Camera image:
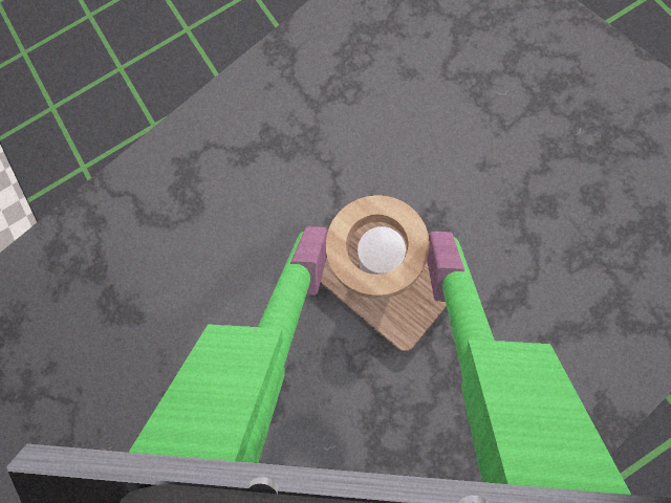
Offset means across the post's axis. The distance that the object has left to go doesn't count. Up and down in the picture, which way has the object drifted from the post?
Down
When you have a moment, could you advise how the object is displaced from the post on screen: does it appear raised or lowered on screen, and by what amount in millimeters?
Lowered, 8.4 mm
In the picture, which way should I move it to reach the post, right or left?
right
